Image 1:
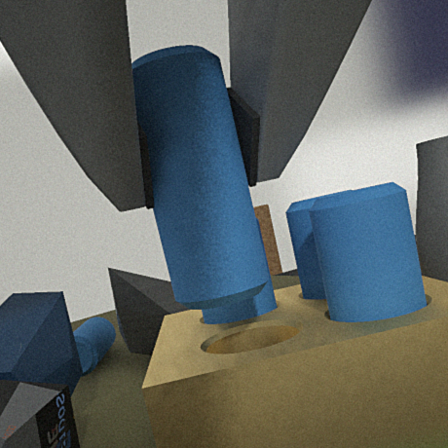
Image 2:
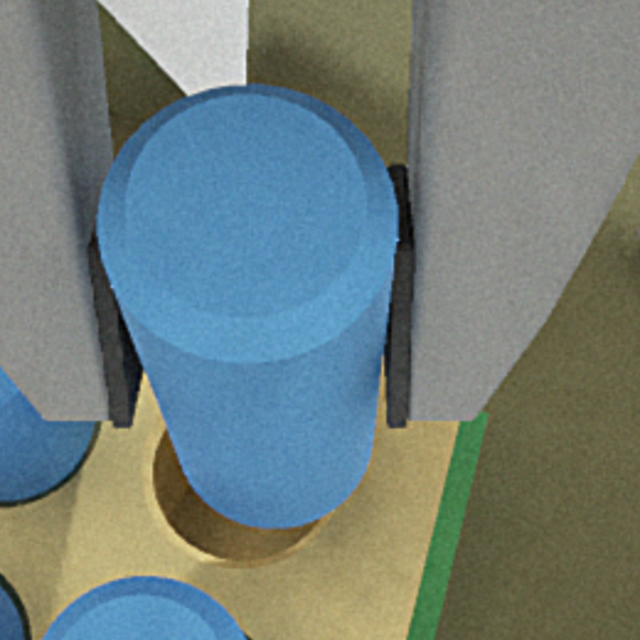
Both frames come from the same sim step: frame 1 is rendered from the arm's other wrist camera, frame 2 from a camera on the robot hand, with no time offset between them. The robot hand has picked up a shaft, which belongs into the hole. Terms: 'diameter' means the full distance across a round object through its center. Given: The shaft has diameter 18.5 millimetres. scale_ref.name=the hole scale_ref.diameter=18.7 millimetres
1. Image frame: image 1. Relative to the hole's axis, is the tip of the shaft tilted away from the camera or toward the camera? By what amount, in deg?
0°

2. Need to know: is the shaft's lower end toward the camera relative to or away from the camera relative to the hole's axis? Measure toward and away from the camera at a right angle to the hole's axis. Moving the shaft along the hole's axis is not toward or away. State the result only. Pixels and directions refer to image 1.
toward

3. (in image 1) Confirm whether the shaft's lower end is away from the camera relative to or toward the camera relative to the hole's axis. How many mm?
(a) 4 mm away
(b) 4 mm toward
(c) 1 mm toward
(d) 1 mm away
c

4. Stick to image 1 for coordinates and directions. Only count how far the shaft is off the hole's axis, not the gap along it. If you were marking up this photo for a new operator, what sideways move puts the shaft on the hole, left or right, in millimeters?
Right, 4 mm

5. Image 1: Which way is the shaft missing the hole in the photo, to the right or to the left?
It's missing it to the left.
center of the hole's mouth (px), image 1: (251, 335)
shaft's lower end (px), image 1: (224, 298)
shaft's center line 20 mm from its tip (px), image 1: (200, 196)
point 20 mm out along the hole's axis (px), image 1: (229, 236)
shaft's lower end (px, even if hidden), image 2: (275, 439)
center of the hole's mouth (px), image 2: (242, 469)
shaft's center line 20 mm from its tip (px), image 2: (265, 360)
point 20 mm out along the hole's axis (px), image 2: (225, 402)
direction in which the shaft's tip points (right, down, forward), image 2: [-0.01, 0.18, 0.98]
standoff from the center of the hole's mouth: 9 mm
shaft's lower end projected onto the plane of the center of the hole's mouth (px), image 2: (279, 465)
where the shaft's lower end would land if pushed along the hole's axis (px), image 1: (234, 341)
